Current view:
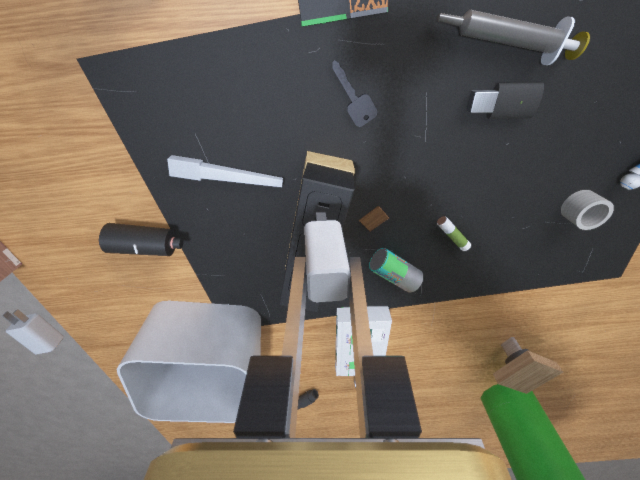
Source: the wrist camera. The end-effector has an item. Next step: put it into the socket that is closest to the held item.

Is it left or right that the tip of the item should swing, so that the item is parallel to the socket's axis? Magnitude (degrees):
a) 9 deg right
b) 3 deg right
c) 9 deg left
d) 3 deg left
a
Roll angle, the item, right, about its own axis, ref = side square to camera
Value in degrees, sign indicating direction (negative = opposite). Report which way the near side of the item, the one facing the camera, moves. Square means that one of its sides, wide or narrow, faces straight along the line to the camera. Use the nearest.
5
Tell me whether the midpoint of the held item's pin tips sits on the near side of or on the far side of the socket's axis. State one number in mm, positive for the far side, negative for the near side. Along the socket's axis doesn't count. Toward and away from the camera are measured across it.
-0.1
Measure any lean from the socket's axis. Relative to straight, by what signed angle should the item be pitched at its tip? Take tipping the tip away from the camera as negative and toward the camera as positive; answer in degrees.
-6°
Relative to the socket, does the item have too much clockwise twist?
No.
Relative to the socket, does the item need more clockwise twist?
Yes.
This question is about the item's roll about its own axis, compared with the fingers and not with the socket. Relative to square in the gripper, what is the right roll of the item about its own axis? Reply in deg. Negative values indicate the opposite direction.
0
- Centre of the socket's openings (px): (321, 212)
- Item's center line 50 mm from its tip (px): (327, 275)
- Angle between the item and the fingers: 7 deg
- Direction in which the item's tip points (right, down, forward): [-0.09, -0.65, 0.76]
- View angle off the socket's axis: 29 deg
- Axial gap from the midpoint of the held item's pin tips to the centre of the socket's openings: 11.1 mm
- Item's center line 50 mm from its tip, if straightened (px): (314, 267)
